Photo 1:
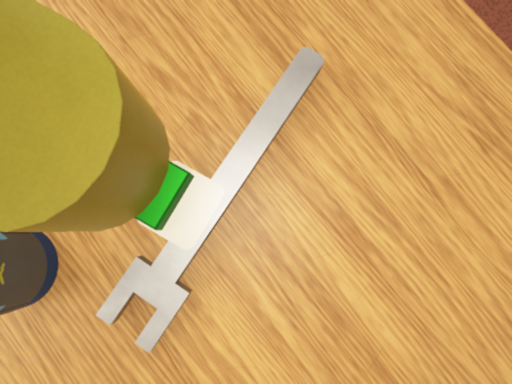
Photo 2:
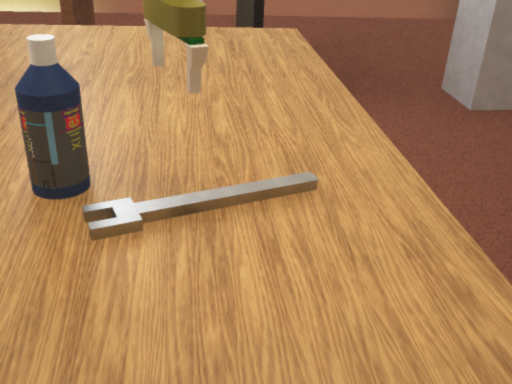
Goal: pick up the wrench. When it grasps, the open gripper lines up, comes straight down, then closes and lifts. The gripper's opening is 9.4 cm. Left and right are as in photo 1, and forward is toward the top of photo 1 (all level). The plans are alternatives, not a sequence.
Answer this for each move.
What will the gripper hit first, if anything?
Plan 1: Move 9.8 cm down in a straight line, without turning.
Nothing
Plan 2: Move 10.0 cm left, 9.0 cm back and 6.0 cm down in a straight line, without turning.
The bottle
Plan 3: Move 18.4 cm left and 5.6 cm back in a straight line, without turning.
The bottle
